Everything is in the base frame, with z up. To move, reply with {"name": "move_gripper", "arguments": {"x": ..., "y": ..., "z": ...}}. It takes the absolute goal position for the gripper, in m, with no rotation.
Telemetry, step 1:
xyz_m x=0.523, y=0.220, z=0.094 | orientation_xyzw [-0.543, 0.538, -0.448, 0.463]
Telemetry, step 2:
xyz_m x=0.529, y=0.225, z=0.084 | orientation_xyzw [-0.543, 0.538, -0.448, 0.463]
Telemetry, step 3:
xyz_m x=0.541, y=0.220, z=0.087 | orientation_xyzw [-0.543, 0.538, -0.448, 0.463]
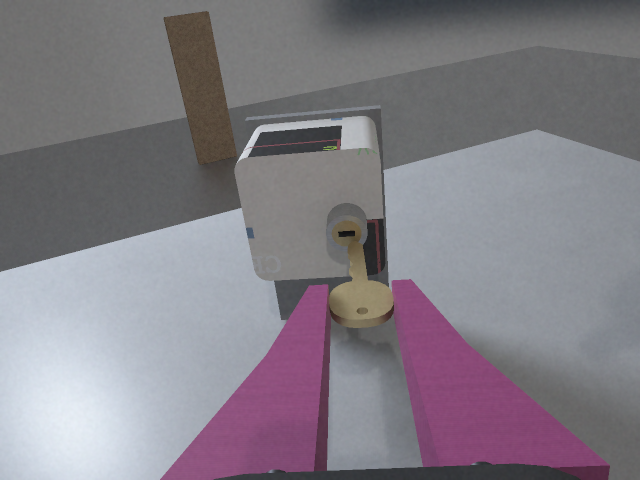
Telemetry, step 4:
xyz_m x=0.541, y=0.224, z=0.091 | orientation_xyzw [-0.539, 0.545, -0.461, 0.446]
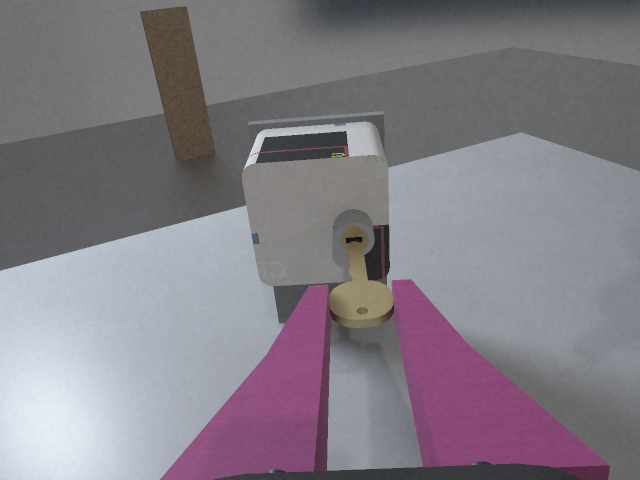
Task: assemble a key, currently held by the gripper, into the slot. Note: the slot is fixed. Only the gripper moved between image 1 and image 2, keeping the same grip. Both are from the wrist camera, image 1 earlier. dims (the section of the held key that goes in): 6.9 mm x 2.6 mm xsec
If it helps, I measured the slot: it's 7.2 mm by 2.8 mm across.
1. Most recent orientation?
[-0.539, 0.545, -0.461, 0.446]
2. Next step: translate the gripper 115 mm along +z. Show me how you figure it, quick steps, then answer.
Now at x=0.541, y=0.224, z=0.091
Move by x=0.000, y=0.000, z=0.115
x: 0.541 + 0.000 = 0.541
y: 0.224 + 0.000 = 0.224
z: 0.091 + 0.115 = 0.206
Answer: {"name": "move_gripper", "arguments": {"x": 0.541, "y": 0.224, "z": 0.206}}
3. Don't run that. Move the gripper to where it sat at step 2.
{"name": "move_gripper", "arguments": {"x": 0.529, "y": 0.225, "z": 0.084}}
